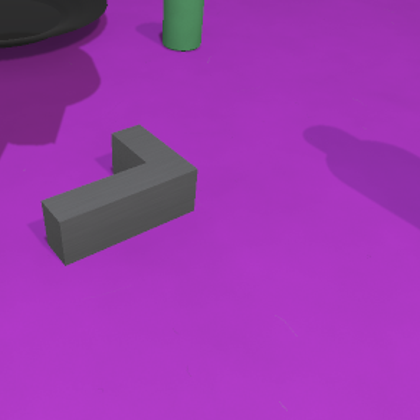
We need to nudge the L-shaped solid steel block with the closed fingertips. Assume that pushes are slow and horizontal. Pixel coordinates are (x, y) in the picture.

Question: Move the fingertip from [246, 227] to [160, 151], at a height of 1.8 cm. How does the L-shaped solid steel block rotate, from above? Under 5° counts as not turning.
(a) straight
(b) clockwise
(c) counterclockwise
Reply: c
